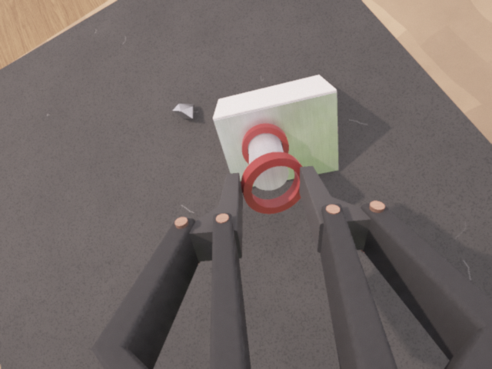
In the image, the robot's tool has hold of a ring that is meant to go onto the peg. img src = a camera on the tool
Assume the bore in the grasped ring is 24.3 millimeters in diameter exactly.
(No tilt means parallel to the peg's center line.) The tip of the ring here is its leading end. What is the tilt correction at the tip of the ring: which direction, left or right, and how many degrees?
Right, 12°
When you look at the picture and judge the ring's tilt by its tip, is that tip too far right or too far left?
The tip is too far left.
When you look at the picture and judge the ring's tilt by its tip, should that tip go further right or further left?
The tip should go further right.
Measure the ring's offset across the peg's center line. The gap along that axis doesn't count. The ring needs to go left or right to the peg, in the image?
Left
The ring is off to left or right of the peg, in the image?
Right
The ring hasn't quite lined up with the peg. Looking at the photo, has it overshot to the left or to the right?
It has overshot to the right.
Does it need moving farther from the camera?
Yes.
